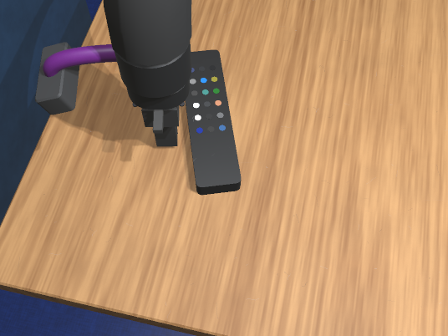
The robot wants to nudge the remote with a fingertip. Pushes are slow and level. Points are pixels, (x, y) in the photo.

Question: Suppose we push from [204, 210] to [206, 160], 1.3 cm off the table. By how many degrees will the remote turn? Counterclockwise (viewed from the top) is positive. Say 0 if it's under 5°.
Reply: 0
